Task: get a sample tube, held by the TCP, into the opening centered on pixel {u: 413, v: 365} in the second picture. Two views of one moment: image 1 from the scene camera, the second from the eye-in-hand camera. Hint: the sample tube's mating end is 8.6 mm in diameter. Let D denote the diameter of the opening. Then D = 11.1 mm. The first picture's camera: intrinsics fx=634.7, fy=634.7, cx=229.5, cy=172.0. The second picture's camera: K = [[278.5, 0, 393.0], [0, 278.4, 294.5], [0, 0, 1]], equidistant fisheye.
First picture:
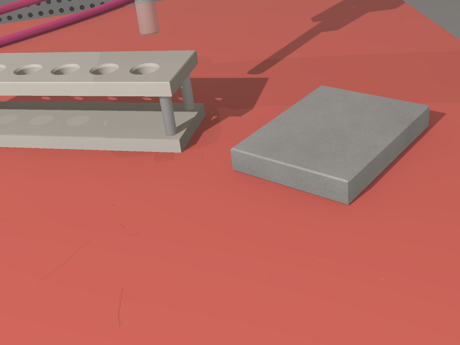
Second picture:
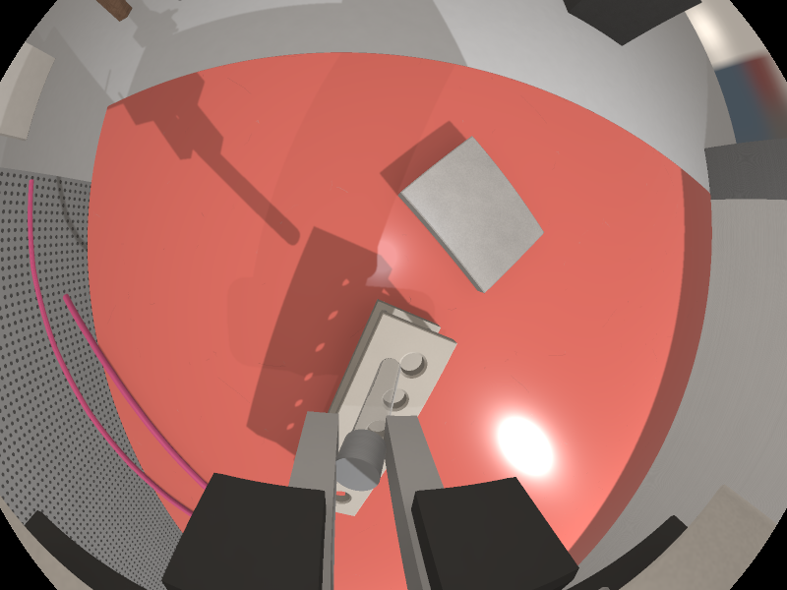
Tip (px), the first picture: (150, 33)
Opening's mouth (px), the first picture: (144, 68)
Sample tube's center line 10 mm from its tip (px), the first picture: (146, 10)
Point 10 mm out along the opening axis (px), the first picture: (140, 46)
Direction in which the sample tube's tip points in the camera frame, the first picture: [0.12, 0.95, 0.29]
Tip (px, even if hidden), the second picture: (390, 367)
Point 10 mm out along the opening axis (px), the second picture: (417, 375)
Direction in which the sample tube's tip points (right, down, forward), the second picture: [0.11, -0.14, 0.98]
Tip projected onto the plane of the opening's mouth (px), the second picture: (387, 356)
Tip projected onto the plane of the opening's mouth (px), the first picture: (154, 58)

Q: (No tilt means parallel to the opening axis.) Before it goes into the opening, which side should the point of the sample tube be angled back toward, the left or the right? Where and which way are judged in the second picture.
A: It should be angled back toward the left.

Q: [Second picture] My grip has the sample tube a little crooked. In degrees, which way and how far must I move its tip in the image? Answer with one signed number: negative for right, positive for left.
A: 12.2°

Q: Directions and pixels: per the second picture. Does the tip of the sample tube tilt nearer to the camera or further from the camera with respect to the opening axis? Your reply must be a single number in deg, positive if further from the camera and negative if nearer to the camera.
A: 5.8

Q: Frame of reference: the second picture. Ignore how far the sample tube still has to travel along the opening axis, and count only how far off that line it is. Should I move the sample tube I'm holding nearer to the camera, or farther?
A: I should move it farther.

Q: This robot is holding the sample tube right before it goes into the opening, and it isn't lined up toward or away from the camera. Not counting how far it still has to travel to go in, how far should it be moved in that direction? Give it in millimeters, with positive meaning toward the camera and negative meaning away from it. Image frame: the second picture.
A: -9 mm

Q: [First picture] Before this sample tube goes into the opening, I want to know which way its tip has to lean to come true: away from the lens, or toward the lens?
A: Away from the lens

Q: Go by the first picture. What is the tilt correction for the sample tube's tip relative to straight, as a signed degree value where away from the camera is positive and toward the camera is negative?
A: +13.5°
